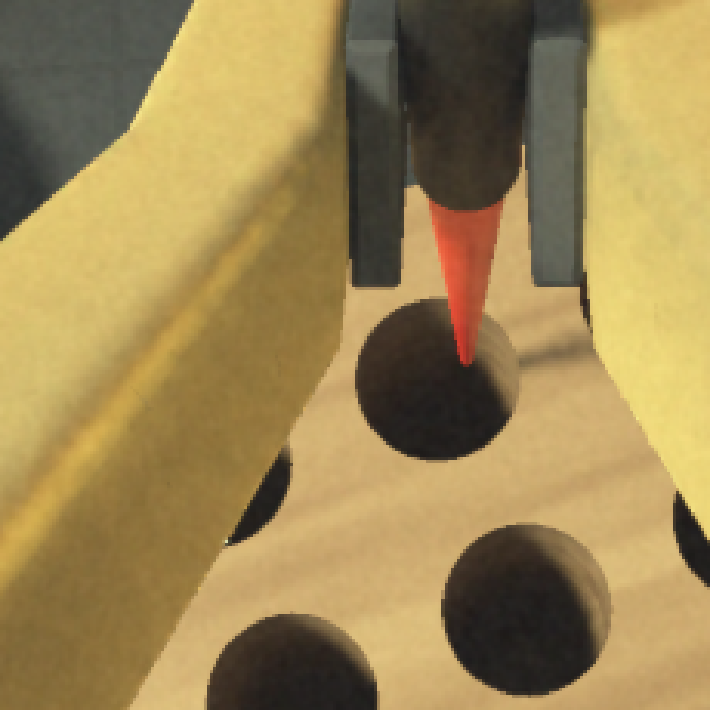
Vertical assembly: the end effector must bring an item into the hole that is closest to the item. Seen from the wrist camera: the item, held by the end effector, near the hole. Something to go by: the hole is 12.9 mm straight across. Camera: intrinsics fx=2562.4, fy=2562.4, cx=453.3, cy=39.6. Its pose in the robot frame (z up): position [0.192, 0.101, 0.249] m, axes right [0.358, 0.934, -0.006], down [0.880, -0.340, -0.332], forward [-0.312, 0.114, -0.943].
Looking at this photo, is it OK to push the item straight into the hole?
Yes. It's lined up and straight, so push it straight in.

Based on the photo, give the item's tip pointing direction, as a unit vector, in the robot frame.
[0.00, 0.00, -1.00]

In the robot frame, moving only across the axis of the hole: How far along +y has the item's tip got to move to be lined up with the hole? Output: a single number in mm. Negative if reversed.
-2.2

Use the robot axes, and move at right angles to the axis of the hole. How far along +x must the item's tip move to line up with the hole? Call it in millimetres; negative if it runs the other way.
-0.6

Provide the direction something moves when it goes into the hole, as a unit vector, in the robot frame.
[0.00, 0.00, -1.00]

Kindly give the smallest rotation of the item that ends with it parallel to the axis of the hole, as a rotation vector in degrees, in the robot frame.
[0, 0, 0]

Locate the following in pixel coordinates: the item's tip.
(466, 358)

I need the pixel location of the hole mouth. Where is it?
(437, 378)

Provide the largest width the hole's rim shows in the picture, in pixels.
165

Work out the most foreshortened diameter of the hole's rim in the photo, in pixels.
162

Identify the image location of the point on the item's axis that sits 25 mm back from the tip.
(466, 277)

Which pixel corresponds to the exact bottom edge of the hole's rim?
(437, 461)

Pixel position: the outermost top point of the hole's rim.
(437, 298)

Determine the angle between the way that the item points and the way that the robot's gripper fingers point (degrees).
40

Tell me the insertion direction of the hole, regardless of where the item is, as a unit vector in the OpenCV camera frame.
[0.01, 0.33, 0.94]

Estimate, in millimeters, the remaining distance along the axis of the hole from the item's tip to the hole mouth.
Hard to tell when looking along the axis: about 0 to 21 mm. A side view would help.

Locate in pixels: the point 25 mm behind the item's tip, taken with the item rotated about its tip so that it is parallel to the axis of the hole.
(466, 277)

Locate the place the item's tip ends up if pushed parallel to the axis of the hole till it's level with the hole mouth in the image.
(467, 375)
